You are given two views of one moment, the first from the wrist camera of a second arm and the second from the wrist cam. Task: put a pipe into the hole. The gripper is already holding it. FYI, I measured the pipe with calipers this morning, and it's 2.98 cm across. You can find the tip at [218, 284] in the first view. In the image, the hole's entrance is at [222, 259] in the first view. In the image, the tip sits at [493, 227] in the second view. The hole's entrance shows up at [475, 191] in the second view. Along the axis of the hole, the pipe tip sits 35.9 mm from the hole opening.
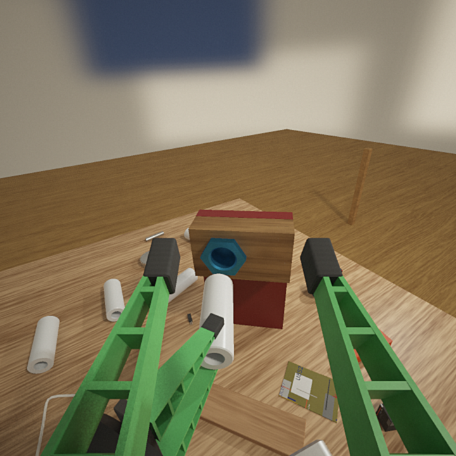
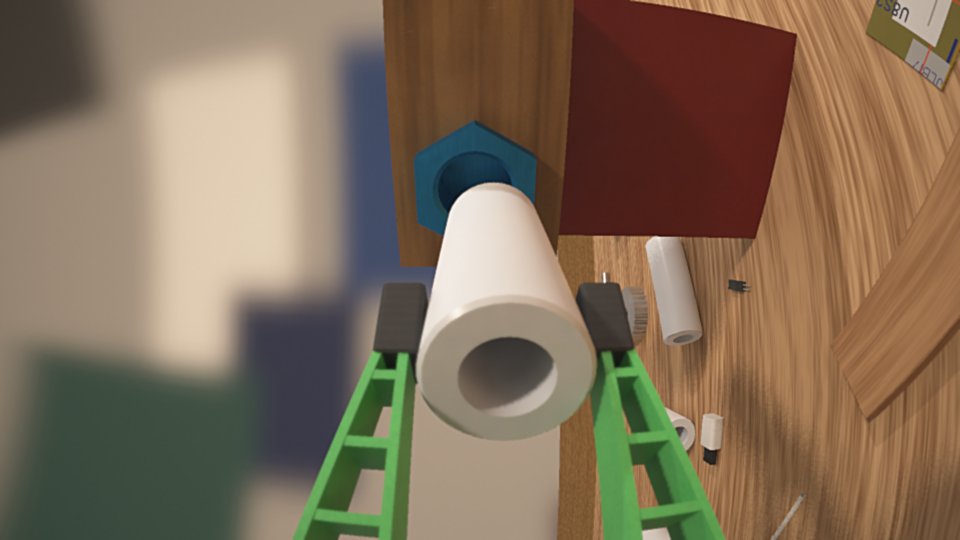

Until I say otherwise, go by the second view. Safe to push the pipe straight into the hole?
No. Swing the pipe's back end 9° away from the camera, pivoting on its tip. Shift the pipe 0.62 cm left and 0.18 cm away from the camera. Then slide it straight in.
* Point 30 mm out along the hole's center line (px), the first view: [217, 276]
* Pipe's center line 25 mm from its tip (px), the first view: [217, 302]
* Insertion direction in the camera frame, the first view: [0.16, -0.50, 0.85]
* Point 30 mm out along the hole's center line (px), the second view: [474, 225]
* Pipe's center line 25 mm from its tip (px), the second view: [495, 254]
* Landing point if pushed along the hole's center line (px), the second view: [490, 187]
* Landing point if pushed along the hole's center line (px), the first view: [224, 263]
